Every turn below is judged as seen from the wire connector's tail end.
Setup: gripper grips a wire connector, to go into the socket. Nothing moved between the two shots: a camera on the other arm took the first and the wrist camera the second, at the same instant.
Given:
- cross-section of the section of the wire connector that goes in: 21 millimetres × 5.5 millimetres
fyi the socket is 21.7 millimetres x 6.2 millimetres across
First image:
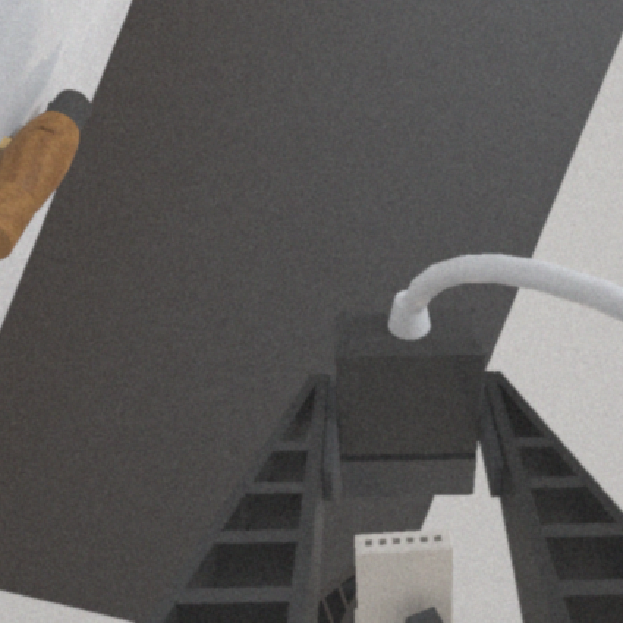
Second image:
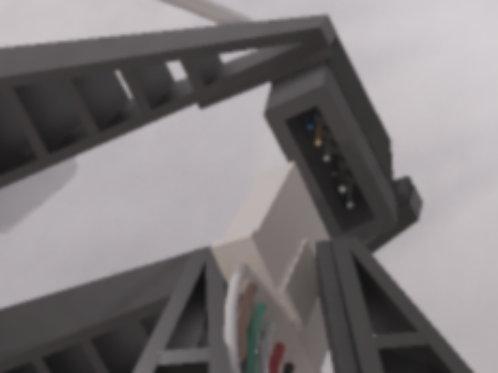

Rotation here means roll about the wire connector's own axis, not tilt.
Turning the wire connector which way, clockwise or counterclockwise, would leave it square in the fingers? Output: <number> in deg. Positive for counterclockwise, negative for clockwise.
-22
